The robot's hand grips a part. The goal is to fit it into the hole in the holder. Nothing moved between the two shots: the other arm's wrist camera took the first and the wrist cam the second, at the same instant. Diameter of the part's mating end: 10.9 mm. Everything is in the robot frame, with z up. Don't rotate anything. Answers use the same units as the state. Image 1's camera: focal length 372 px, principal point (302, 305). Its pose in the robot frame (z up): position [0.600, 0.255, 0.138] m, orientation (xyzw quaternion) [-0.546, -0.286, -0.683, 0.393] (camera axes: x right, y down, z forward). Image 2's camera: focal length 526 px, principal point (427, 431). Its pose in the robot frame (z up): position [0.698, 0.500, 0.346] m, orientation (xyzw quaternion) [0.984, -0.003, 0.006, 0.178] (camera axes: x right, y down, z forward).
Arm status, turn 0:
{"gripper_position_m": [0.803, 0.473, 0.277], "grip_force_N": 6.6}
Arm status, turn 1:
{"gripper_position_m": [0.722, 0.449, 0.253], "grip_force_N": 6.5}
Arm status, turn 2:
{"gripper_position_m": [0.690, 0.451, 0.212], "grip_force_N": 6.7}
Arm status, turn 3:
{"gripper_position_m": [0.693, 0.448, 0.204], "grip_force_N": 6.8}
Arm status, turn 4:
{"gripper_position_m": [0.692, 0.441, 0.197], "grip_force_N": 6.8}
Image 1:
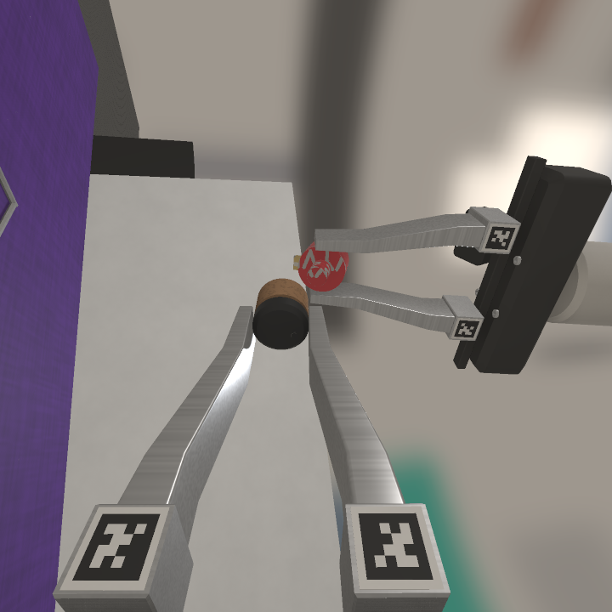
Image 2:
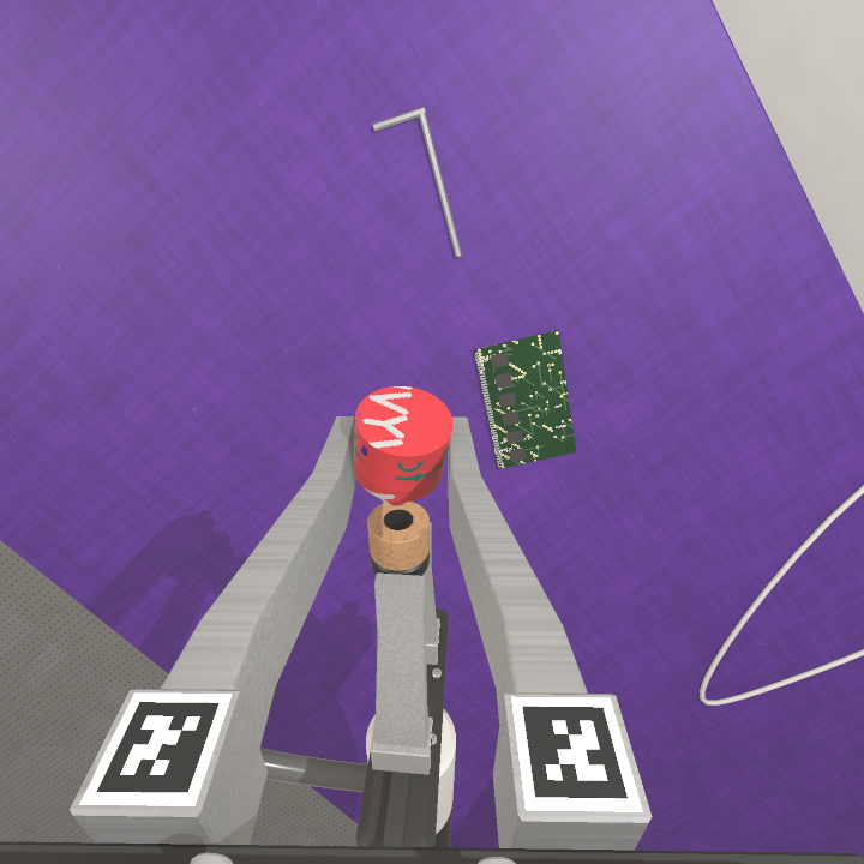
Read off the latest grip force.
6.8 N
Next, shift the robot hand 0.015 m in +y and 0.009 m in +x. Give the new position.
[0.701, 0.456, 0.197]
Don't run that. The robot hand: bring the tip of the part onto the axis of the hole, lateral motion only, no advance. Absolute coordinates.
[0.692, 0.445, 0.181]
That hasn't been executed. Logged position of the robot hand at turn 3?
[0.693, 0.448, 0.204]
